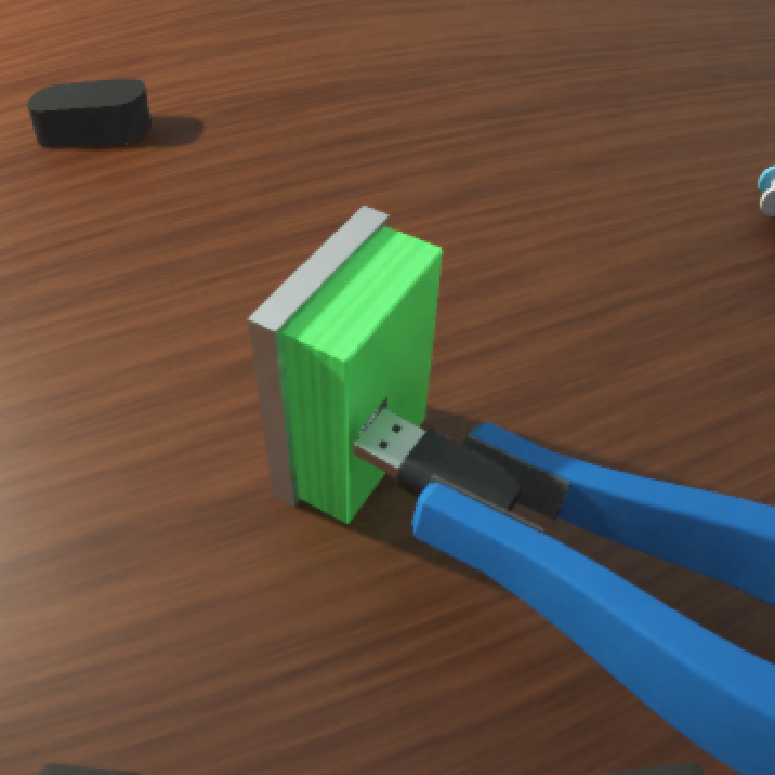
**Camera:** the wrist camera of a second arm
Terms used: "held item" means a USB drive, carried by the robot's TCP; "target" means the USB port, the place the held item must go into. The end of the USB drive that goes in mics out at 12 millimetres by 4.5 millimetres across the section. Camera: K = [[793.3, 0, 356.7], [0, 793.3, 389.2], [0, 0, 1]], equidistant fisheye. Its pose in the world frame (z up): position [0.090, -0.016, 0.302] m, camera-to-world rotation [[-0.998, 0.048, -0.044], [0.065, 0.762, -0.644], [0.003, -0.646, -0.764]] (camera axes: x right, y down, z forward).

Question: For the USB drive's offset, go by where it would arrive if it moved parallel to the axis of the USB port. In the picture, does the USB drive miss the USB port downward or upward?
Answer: It misses downward in the picture.

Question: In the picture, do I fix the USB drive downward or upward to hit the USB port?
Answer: Fix it upward in the picture.

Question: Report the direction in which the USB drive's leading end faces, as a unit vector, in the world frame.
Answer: [0.78, -0.62, 0.02]

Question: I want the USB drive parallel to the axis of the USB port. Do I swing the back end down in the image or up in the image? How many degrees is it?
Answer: 3 deg up

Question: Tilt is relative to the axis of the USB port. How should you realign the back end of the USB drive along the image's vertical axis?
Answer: Tilt it up

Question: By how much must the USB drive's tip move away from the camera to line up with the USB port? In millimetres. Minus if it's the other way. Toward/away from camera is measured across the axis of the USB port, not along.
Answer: 5.8

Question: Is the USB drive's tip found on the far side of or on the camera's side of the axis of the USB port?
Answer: camera's side

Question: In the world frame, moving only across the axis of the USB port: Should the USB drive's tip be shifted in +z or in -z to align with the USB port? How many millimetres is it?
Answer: 3.2 mm -z

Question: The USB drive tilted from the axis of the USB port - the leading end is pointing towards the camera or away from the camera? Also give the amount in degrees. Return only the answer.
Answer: 1 deg away

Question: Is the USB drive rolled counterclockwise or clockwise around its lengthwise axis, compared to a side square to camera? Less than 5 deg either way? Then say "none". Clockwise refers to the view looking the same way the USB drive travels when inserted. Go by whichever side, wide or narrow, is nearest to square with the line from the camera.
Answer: clockwise

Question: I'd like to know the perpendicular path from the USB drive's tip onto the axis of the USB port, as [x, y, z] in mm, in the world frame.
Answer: [-3.3, -4.6, -3.2]

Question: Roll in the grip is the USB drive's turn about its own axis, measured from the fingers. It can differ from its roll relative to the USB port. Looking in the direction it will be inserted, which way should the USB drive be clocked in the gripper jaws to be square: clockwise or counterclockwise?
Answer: Clockwise

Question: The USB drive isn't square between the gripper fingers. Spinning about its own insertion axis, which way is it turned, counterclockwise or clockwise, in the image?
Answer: counterclockwise

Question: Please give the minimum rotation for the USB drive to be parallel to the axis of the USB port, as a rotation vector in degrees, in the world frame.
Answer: [1, 1, 3]

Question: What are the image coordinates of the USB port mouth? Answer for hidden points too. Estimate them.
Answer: [373, 419]

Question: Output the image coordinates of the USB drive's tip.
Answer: [368, 430]

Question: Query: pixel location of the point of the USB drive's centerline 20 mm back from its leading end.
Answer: [444, 473]

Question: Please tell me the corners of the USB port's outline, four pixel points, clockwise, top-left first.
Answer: [387, 395], [386, 408], [359, 443], [359, 430]

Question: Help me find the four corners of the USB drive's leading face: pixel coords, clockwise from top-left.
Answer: [383, 407], [382, 419], [353, 454], [353, 442]

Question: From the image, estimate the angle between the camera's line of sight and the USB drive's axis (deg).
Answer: 72

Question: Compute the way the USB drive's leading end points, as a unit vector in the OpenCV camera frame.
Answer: [-0.82, -0.45, 0.35]

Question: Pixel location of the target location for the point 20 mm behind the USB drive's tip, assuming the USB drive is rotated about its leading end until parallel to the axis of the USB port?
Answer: [447, 469]

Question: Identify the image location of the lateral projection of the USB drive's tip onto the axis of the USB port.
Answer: [380, 422]

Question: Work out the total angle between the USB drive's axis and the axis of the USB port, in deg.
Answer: 3

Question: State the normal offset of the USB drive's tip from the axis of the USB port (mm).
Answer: 6.5
